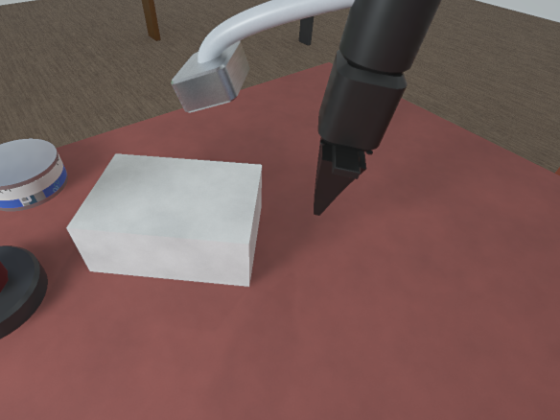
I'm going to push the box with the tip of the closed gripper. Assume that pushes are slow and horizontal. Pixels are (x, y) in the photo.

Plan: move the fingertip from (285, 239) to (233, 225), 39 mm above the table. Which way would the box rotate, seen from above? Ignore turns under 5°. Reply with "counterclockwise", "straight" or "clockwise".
straight
